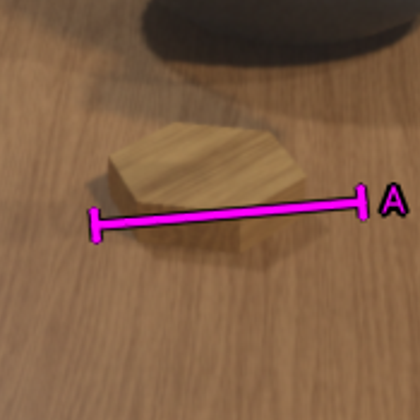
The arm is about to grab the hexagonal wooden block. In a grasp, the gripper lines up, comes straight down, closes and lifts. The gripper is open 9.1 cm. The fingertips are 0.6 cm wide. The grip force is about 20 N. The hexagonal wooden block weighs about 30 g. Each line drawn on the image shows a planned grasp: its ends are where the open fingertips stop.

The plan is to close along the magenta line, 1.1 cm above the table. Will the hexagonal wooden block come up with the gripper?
No.
